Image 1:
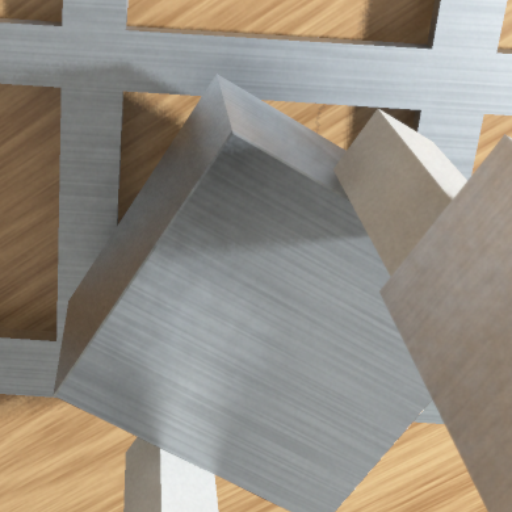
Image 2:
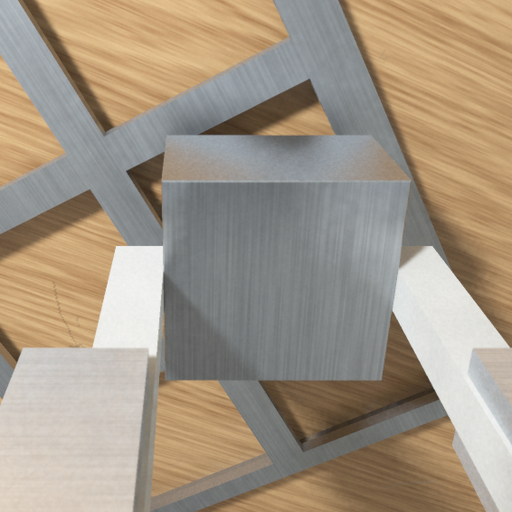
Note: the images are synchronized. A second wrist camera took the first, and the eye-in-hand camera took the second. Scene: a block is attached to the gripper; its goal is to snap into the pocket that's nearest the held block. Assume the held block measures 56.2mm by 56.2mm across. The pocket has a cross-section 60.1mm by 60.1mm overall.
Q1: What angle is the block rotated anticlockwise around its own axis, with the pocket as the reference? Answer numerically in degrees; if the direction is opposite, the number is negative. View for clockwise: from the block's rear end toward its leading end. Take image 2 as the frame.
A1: -28
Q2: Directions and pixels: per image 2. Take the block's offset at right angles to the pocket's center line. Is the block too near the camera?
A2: No
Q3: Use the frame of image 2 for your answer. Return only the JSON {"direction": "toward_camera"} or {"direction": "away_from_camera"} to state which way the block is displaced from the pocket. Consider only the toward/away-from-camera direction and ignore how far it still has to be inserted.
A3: {"direction": "away_from_camera"}
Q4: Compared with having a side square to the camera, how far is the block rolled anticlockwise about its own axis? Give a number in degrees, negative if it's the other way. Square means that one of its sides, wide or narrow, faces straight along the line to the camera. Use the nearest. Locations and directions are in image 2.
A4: -15
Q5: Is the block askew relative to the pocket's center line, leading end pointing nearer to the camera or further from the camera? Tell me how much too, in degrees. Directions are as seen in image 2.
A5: further, 2 degrees
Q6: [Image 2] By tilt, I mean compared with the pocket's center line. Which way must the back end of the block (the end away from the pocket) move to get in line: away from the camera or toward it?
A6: Away from the camera
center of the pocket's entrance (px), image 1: (256, 234)
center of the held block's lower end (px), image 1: (258, 258)
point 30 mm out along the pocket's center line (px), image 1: (269, 307)
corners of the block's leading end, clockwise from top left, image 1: (216, 73), (456, 215), (294, 416), (68, 300)
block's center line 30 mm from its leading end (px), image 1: (279, 341)
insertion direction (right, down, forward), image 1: [0.04, -0.36, 0.93]
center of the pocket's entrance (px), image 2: (259, 206)
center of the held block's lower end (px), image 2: (264, 226)
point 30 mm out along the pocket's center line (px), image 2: (273, 259)
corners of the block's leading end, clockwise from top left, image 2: (166, 135), (371, 135), (351, 307), (169, 307)
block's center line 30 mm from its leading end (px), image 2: (278, 282)
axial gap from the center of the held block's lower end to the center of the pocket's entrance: 11.3 mm
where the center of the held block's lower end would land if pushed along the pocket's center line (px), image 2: (259, 208)
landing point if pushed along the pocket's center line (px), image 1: (254, 234)
